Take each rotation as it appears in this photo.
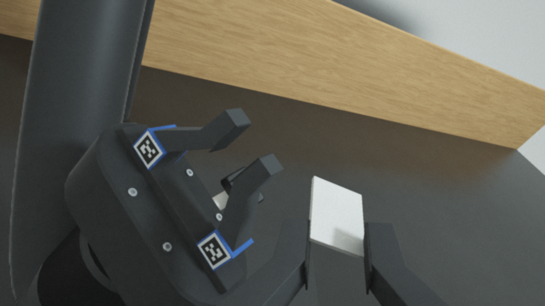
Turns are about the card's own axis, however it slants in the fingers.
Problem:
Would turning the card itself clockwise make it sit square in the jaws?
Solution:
no
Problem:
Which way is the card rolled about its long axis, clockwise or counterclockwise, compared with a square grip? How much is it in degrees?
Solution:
clockwise, 29.1°
